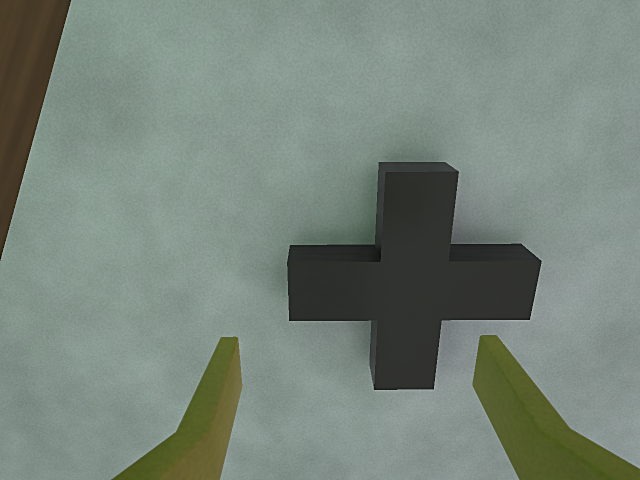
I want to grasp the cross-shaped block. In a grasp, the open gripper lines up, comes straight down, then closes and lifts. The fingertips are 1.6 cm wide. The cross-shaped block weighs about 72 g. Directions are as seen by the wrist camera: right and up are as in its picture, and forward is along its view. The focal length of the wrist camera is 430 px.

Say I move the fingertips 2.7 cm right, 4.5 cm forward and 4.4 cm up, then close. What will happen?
The fingers miss it, and close on air.
